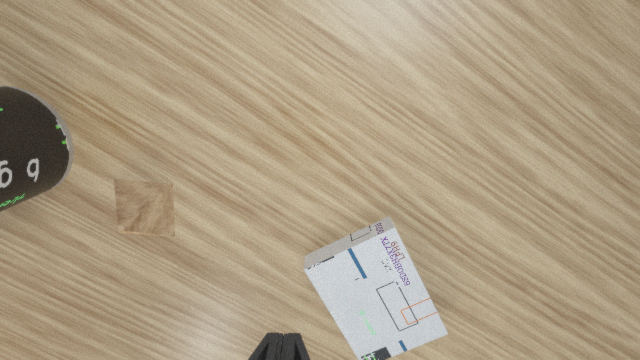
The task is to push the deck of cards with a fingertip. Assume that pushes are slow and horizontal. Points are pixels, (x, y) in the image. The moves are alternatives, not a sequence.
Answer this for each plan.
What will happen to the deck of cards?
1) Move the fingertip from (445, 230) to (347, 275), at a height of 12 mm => It slides, and turns counterclockwise by about 40° (seen from above).
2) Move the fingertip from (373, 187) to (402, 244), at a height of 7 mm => It slides, and turns clockwise by about 15° (seen from above).
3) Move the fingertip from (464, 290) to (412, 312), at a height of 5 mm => It slides, and turns clockwise by about 20° (seen from above).
